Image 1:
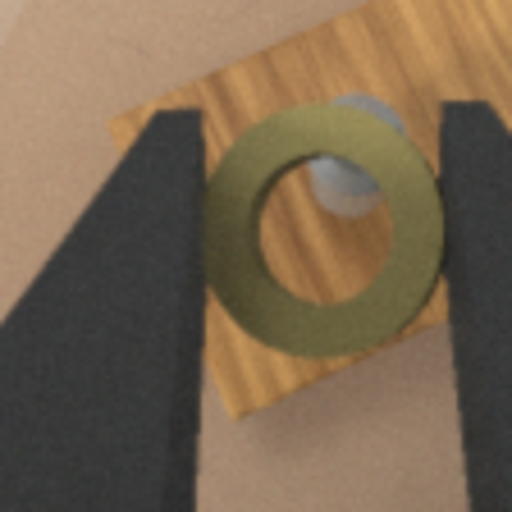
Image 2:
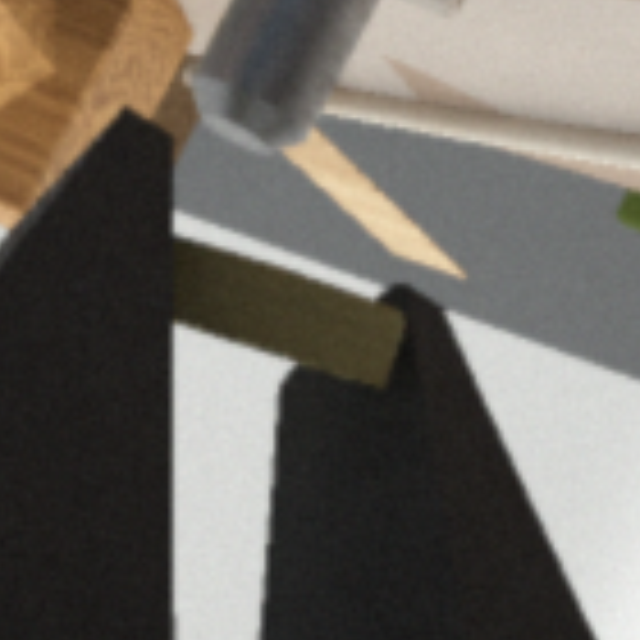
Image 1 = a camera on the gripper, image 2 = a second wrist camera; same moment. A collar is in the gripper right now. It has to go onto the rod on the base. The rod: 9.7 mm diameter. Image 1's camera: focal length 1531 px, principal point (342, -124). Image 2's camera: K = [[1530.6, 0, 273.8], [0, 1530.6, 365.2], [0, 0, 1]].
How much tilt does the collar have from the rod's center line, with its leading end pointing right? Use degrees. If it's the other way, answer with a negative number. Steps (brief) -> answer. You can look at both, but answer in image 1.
Leading end at (330, 230)
10 mm back along its center line: (308, 226)
If it were straight, that would be at (330, 226)
The difference has a component of 22.5 px left
At about 12.27 px/mm, that's 22.5 / 12.27 = 1.8 mm
Its rear end leans asin(1.8 / 10) = 10° that way, so its leading end points right
=> 10

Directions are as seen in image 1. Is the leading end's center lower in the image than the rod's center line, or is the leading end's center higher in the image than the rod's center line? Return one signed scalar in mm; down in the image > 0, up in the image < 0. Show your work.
Leading end at (330, 230), rod at (357, 142)
Gap along the axis ≈ 9.0 mm
Pushed straight on, it lands at (330, 233)
Its miss has a component of 91.5 px down in the image
Scale that way ≈ 10.81 px/mm
Offset = 91.5 / 10.81 = 8.5 mm
=> 8.5

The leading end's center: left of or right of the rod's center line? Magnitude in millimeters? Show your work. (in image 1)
Leading end at (330, 230), rod at (357, 142)
Gap along the axis ≈ 9.0 mm
Pushed straight on, it lands at (330, 233)
Its miss has a component of 27.3 px left
Scale that way ≈ 10.61 px/mm
Offset = 27.3 / 10.61 = 2.6 mm
=> 2.6 mm left
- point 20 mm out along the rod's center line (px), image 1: (362, 120)
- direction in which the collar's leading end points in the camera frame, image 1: [0.17, 0.25, 0.95]
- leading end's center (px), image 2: (259, 270)
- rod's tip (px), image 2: (235, 134)
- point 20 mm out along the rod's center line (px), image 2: (108, 377)
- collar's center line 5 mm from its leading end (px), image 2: (236, 339)
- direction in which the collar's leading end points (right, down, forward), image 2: [0.30, -0.95, 0.01]
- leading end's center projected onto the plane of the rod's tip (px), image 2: (318, 155)

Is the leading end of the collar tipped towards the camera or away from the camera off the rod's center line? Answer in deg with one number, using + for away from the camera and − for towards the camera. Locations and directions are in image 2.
-4

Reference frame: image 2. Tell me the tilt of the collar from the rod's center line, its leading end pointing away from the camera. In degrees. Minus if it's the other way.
-4
